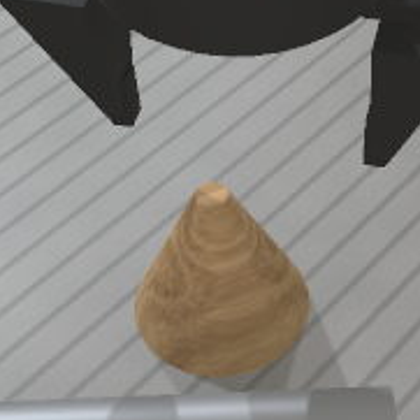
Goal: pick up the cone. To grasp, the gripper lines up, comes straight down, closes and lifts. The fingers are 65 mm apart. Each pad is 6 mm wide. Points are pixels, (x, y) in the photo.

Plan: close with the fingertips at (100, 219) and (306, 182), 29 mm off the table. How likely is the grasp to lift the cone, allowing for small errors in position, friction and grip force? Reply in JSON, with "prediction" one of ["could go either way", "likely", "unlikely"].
{"prediction": "unlikely"}
